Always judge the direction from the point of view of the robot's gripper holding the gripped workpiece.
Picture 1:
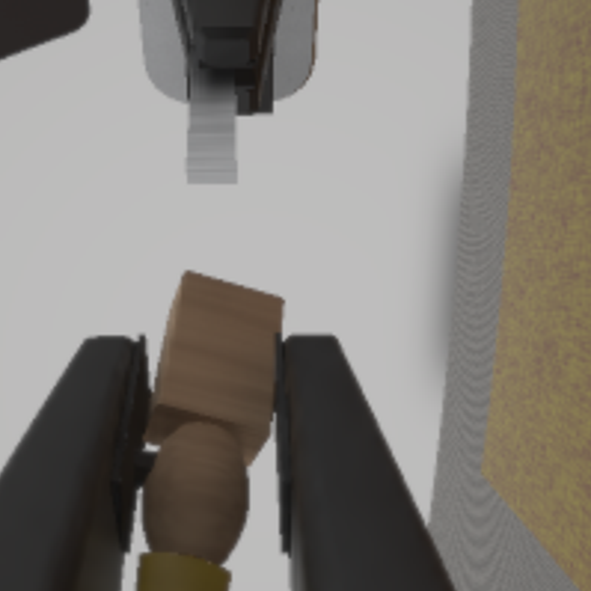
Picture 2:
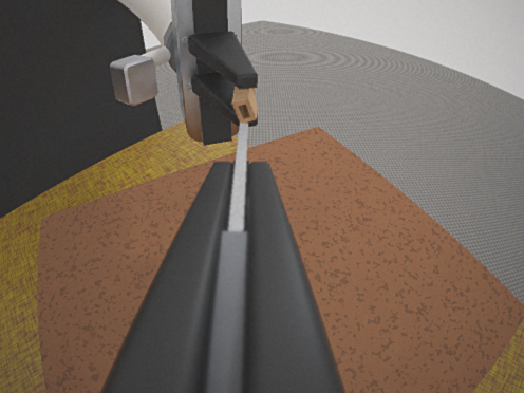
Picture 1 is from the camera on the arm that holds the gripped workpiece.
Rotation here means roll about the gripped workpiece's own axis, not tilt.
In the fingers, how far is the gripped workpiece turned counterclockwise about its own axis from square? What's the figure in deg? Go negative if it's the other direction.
-18
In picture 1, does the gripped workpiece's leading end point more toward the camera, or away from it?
away
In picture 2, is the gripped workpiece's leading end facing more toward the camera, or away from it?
toward
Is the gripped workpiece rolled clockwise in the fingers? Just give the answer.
yes
